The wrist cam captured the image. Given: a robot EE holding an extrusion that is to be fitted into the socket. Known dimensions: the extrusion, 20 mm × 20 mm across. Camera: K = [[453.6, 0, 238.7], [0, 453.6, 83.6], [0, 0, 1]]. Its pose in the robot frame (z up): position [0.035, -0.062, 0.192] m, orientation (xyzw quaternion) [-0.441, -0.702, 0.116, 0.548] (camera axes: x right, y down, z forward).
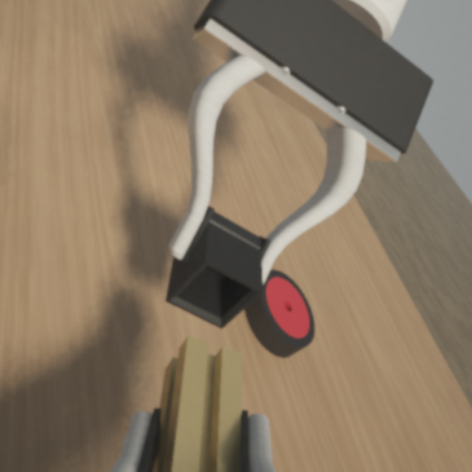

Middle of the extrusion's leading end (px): (203, 360)
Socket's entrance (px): (213, 296)
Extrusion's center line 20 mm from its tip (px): (197, 425)
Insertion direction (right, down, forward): [0.01, -0.44, 0.90]
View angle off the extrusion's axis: 58°
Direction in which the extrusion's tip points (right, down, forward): [0.01, -0.44, 0.90]
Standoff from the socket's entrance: 26.1 mm
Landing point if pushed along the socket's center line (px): (208, 295)
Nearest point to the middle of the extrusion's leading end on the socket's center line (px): (209, 362)
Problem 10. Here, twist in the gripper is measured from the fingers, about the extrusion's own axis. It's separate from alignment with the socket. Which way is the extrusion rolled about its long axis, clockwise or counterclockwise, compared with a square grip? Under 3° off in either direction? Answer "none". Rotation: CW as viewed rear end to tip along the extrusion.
Clockwise
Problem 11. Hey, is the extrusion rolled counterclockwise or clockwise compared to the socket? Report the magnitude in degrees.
11° counterclockwise
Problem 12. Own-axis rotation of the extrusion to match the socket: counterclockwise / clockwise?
Clockwise
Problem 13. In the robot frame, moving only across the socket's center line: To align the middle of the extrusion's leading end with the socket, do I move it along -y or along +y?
+y
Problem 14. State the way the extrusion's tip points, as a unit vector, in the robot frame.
[-1.00, 0.04, -0.04]
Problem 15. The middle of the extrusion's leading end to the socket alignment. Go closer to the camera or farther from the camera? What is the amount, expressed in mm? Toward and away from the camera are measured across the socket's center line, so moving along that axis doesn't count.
0.6 mm farther
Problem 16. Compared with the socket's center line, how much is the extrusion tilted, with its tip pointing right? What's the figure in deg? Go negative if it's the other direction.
0
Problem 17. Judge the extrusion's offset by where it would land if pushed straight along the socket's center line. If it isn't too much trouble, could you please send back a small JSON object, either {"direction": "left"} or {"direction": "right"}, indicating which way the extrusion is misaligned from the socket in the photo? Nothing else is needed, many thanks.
{"direction": "left"}
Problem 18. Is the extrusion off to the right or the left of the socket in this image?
The left
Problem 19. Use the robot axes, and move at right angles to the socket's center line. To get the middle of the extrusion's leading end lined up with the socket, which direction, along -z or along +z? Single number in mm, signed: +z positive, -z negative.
+0.9
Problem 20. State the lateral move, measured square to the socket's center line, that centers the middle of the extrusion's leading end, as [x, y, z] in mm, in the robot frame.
[0.0, 2.1, 0.9]
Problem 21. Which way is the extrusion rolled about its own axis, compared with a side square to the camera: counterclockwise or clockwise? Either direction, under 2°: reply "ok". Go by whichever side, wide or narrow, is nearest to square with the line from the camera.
Clockwise
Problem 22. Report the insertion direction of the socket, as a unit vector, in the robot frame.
[-1.00, 0.03, -0.04]
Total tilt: 0°
